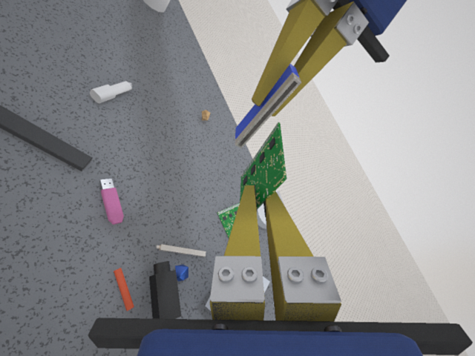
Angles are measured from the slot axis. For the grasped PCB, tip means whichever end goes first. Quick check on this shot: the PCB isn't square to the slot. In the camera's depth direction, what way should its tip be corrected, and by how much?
Away from the camera, 3°
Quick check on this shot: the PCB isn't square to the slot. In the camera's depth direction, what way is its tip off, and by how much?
Toward the camera, 3°
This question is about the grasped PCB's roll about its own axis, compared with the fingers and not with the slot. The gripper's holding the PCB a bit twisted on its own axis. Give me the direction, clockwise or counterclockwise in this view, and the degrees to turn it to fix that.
Counterclockwise, 24°
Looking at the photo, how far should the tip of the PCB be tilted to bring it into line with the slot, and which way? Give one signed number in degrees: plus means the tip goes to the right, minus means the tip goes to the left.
-2°
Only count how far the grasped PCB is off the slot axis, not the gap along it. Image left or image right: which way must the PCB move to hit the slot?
Image right
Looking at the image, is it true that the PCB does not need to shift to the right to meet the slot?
No
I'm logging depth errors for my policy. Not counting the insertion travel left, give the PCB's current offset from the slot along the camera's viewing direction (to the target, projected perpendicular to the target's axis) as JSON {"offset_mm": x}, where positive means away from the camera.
{"offset_mm": 21.0}
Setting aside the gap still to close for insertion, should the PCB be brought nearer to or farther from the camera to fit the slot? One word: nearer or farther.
nearer
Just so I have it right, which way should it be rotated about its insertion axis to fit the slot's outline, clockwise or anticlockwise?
Clockwise
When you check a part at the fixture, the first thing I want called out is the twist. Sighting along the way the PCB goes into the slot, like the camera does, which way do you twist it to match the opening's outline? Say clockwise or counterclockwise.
clockwise
